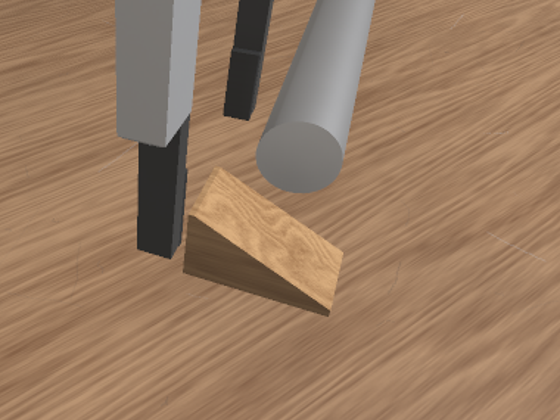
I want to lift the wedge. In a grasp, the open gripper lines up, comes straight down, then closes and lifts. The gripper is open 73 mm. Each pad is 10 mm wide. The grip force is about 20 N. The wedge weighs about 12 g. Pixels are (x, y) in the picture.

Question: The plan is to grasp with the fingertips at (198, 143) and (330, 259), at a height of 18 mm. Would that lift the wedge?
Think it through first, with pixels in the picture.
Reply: Way in: clear.
The fingers overlap it by 4 mm from their tips.
They meet a corner or a slope.
That's too steep for friction to hold.
Answer: No
